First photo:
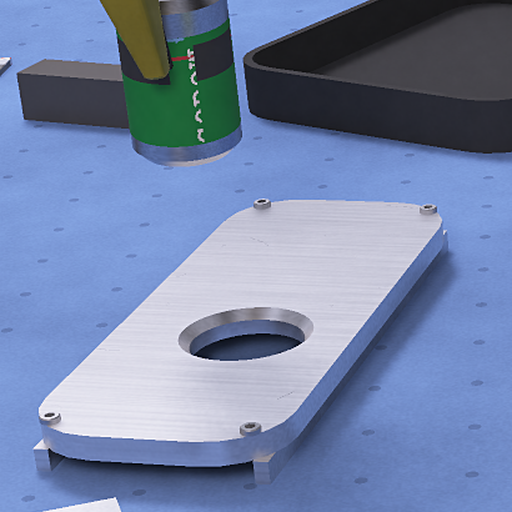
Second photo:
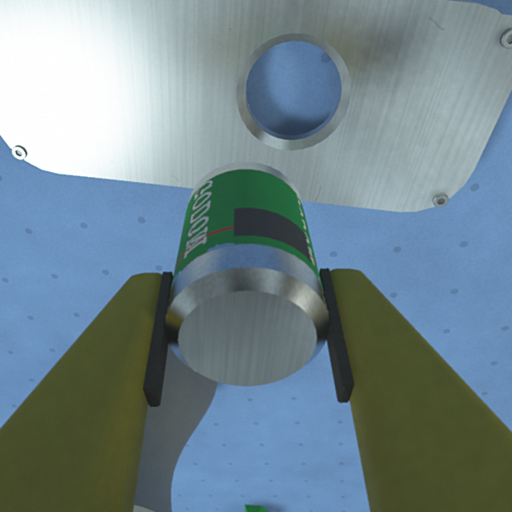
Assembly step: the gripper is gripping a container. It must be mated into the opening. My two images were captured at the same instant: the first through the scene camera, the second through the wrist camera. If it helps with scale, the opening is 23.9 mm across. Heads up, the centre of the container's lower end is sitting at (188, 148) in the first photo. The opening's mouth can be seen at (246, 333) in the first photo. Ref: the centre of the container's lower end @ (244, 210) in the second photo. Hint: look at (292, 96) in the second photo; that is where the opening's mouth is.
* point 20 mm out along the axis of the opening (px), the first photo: (234, 242)
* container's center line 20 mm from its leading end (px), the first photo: (176, 55)
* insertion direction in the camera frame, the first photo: [0.05, 0.90, 0.43]
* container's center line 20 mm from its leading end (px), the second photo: (246, 273)
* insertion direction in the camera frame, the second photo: [0.08, -0.64, 0.77]
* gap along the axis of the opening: 36.9 mm
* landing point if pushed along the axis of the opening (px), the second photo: (255, 136)
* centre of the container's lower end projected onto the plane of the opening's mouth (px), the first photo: (210, 315)

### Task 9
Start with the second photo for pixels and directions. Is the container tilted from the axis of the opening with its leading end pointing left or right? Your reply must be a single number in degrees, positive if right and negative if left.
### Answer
-5

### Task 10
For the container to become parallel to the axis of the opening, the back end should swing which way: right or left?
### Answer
left

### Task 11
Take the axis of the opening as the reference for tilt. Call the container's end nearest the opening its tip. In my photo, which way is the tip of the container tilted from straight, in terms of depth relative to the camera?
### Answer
Away from the camera

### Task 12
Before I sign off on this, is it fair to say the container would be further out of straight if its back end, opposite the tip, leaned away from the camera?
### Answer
No

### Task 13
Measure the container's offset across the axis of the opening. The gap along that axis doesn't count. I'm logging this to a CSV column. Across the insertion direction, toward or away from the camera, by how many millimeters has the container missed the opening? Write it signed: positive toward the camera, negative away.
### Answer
-10.5
